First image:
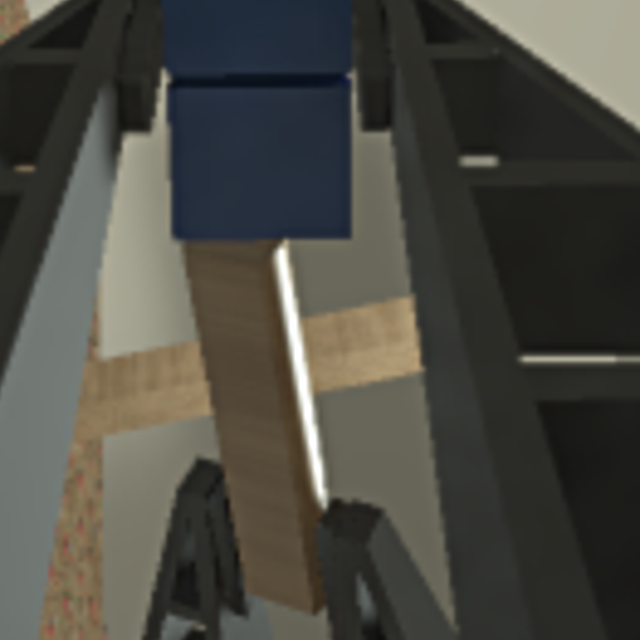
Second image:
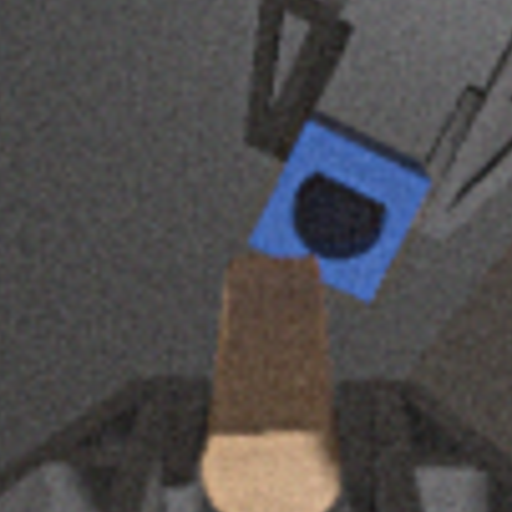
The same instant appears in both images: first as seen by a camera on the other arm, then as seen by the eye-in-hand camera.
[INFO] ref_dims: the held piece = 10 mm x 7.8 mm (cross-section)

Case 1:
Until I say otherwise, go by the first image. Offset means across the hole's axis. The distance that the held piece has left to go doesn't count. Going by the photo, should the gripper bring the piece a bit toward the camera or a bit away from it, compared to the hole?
A bit toward the camera, 8.4 mm.
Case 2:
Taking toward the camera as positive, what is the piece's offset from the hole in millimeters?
-8.4 mm
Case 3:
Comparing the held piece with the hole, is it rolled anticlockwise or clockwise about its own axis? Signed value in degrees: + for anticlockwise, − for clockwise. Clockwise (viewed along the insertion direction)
27
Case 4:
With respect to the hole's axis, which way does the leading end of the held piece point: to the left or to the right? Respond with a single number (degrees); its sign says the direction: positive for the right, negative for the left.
-7
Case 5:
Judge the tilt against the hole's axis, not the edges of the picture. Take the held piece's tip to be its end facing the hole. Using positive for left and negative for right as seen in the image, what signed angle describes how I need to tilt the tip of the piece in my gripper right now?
-7°
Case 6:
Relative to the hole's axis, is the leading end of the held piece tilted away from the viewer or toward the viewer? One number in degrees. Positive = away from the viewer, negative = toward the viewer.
-5
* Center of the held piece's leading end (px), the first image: [233, 241]
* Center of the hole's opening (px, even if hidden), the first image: [263, 198]
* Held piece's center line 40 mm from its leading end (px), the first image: [286, 554]
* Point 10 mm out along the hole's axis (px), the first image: [265, 298]
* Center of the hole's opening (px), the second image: [339, 213]
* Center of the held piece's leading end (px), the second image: [274, 281]
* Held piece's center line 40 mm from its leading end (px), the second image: [272, 446]
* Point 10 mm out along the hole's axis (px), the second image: [337, 225]
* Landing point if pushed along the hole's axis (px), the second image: [279, 267]
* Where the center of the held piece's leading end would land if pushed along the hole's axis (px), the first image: [230, 156]
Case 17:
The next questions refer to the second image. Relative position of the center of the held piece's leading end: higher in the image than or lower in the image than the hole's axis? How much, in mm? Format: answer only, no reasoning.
Lower, 6.1 mm
